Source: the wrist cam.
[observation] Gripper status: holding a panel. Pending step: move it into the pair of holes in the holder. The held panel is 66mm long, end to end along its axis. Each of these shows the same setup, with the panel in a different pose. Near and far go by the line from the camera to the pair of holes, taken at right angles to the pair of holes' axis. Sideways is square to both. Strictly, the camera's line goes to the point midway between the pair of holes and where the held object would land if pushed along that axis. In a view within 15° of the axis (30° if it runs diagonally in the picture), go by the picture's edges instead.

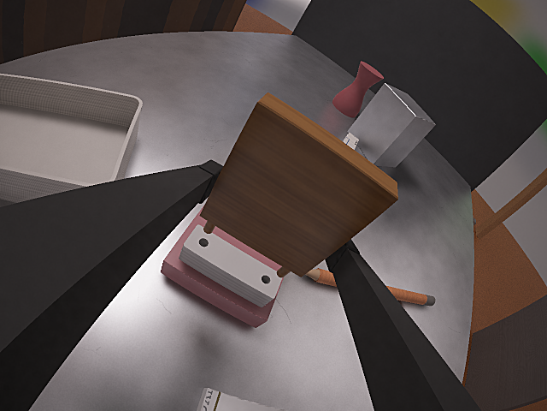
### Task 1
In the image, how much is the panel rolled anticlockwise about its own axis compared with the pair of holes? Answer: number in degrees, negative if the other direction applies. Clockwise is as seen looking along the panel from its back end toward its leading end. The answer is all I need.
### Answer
1

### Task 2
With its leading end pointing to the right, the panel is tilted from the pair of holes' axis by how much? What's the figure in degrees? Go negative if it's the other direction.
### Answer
-2

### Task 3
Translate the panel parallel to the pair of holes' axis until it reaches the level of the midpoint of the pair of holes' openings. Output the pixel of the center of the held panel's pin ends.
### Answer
(228, 273)

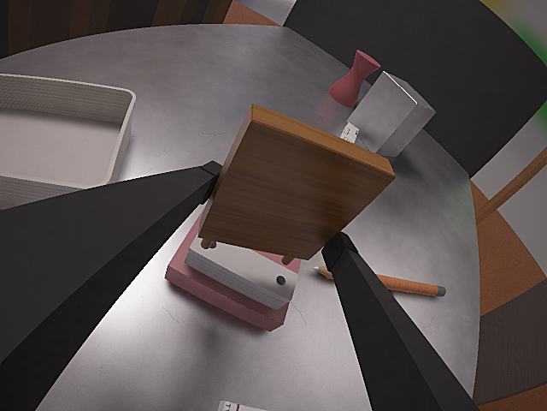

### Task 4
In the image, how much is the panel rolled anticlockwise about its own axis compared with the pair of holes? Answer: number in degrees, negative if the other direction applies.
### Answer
20

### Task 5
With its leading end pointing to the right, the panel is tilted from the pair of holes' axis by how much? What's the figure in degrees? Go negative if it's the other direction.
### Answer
0

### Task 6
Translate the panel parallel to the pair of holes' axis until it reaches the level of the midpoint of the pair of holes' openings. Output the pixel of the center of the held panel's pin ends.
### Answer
(239, 264)

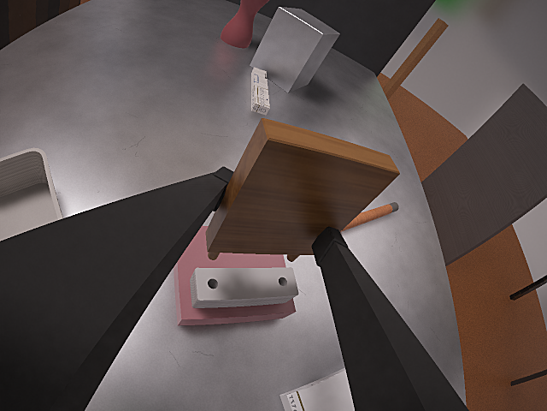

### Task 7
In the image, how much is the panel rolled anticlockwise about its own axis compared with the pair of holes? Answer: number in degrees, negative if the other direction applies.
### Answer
-1

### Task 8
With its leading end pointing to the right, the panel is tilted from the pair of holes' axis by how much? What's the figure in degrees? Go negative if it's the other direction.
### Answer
0

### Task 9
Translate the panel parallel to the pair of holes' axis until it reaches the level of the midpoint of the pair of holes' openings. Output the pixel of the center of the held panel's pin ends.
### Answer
(239, 273)

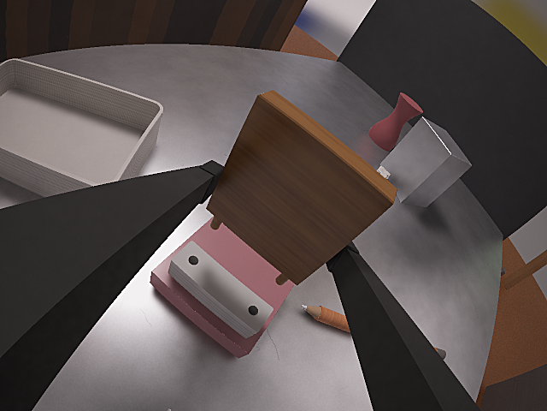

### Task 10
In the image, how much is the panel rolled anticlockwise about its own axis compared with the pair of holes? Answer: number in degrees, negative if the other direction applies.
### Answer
-1

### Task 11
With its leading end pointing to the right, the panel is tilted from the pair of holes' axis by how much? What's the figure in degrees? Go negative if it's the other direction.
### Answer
0

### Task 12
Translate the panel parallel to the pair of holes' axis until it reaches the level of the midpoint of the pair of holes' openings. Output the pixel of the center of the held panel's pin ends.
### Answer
(231, 273)

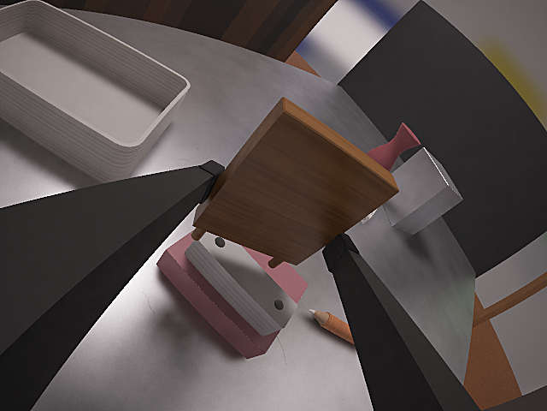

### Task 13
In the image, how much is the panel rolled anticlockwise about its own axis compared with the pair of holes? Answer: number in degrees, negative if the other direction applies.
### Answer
34

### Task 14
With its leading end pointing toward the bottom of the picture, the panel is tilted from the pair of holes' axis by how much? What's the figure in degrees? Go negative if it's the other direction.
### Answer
0

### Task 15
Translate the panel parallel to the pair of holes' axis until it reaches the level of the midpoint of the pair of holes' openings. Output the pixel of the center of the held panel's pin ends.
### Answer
(233, 253)

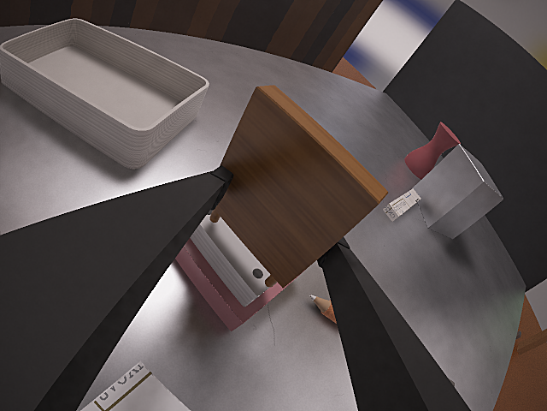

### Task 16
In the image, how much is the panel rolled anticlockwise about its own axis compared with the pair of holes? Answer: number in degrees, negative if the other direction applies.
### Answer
2

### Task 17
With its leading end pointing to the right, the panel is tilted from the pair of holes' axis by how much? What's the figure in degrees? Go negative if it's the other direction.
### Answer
1

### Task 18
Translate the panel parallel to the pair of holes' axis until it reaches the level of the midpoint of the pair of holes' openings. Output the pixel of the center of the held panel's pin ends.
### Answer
(237, 254)

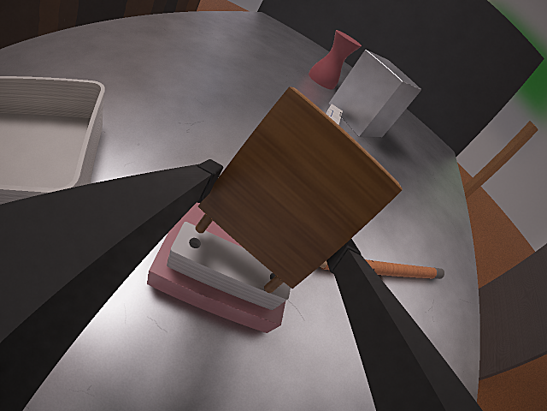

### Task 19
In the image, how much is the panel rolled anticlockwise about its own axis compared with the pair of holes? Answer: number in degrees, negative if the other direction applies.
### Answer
-17

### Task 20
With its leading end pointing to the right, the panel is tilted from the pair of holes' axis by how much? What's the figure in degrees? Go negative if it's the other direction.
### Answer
-6

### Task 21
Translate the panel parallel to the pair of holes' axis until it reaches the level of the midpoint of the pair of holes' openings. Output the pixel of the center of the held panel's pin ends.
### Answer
(231, 263)

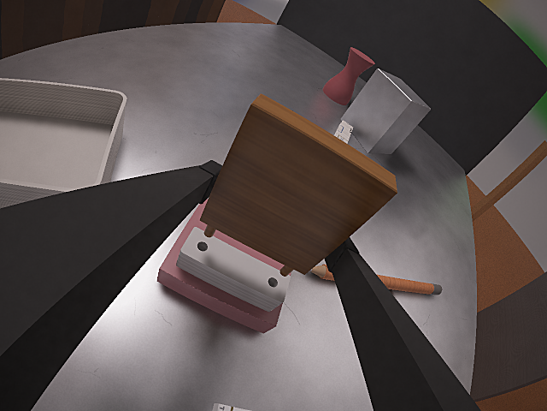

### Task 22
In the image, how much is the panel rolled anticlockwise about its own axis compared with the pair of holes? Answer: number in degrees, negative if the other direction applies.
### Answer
0

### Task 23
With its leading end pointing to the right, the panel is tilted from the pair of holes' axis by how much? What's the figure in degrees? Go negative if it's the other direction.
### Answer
0

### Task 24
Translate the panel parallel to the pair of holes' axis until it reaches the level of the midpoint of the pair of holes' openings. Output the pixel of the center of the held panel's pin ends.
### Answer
(238, 265)
